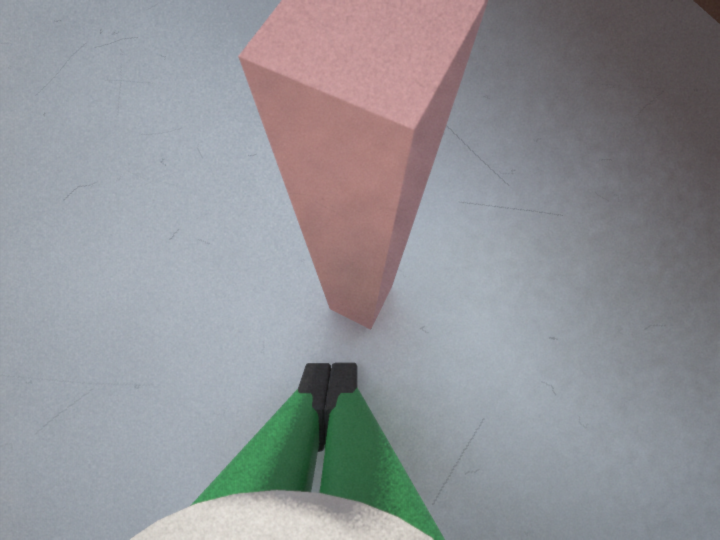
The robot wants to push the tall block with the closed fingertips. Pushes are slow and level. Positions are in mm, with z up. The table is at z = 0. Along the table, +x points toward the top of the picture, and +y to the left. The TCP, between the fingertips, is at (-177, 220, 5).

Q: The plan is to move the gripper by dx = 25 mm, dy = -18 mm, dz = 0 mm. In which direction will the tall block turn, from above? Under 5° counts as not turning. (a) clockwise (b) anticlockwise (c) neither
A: b
